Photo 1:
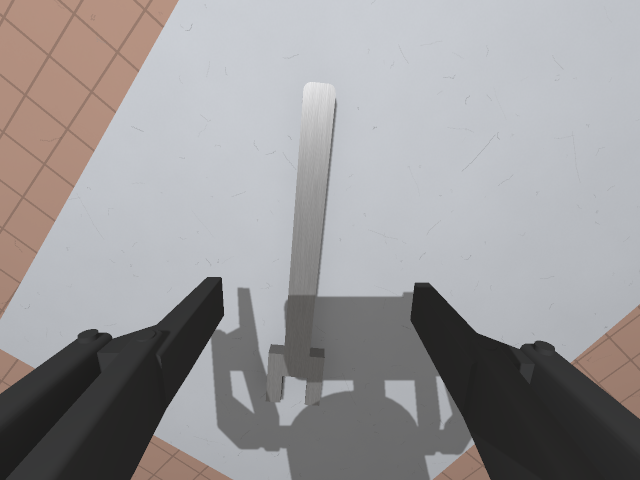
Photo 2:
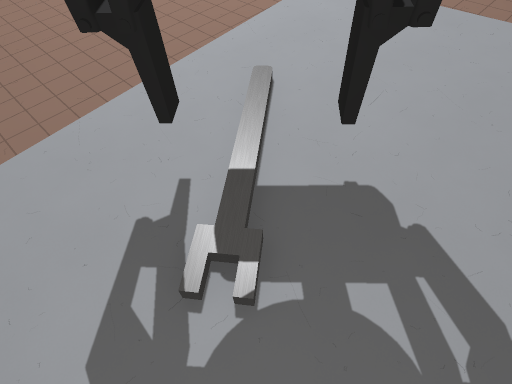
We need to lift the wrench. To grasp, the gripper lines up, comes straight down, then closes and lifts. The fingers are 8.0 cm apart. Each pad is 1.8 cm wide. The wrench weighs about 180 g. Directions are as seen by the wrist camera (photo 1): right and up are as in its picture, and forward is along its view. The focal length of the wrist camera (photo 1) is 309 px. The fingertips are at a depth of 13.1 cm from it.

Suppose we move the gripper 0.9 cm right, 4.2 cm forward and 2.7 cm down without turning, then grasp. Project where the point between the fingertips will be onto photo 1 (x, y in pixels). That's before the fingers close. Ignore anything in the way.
(334, 332)

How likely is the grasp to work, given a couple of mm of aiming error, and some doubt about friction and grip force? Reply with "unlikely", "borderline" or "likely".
likely
